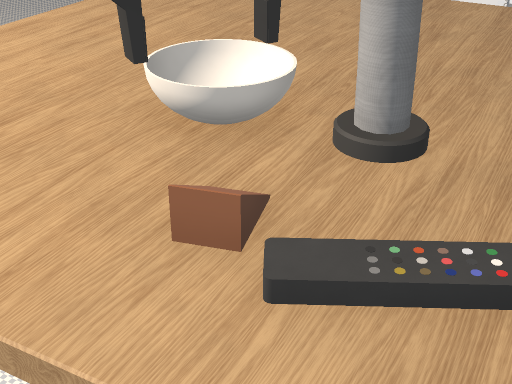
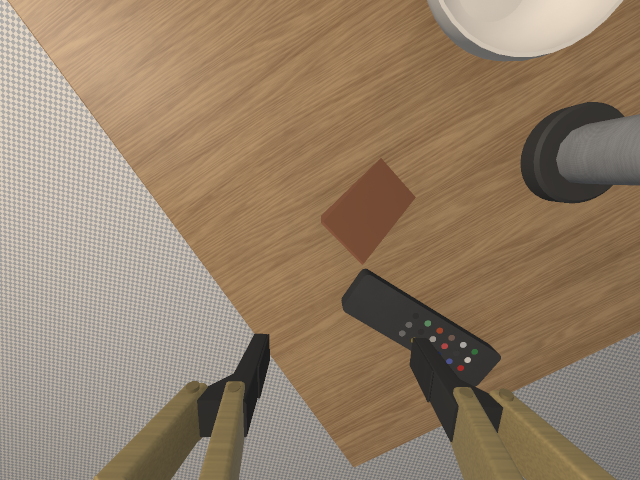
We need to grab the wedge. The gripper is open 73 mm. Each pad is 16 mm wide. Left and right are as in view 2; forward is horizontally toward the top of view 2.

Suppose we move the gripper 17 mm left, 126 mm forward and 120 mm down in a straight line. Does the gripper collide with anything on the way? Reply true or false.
false
